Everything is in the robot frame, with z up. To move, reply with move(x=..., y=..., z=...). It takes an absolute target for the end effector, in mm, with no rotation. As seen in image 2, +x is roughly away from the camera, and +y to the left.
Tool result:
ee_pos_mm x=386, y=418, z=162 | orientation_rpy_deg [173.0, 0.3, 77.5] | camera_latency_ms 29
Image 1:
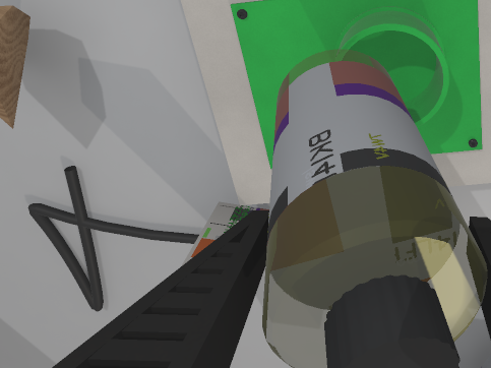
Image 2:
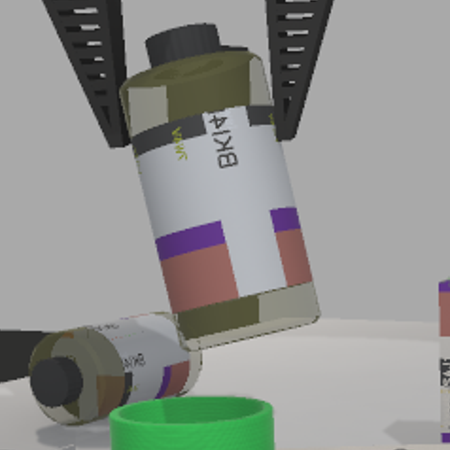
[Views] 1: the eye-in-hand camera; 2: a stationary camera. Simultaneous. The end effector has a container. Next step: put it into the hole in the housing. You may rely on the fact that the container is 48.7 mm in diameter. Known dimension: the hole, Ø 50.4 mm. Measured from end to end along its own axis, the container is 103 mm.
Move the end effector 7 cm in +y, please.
move(x=386, y=488, z=162)
